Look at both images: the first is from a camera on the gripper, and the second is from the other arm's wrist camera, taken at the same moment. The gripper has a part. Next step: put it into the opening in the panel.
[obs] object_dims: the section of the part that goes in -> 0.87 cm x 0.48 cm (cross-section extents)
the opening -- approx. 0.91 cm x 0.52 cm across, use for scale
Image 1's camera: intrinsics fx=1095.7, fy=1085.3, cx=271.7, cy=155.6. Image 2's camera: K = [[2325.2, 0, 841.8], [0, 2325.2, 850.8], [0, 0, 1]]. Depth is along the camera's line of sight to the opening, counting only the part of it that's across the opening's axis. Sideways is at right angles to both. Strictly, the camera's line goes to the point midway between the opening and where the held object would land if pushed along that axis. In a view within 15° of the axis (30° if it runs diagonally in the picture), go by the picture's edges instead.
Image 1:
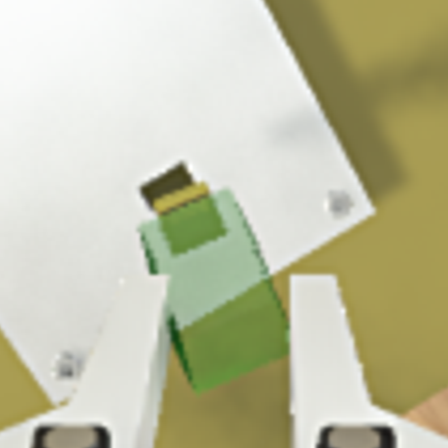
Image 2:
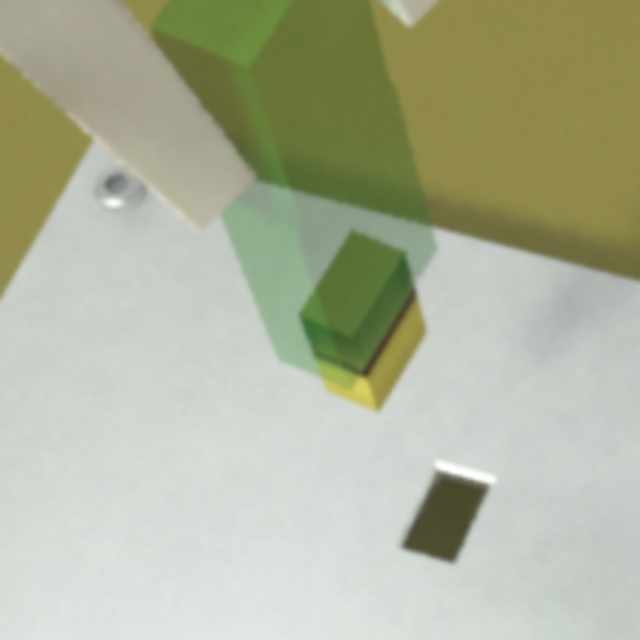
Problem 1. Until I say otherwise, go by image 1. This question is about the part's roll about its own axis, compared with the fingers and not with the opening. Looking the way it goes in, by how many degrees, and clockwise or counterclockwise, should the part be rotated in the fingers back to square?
It should be rotated 20° clockwise back to square.
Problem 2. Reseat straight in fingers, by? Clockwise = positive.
+20°
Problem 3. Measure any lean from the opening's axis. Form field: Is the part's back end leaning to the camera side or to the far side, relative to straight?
The back end leans 2° to the far side.
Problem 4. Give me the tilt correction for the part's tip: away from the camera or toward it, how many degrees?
Away from the camera, 2°
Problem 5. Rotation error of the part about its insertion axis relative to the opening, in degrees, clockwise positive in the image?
+7
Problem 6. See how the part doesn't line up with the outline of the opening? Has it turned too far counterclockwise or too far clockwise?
clockwise
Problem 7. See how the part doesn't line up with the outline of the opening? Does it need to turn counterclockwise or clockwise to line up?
counterclockwise
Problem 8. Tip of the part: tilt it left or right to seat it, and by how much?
Left by 5°
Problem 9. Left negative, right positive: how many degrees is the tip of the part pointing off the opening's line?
5°
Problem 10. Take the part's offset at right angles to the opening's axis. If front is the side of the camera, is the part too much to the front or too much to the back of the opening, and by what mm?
Too much to the front, 3 mm.
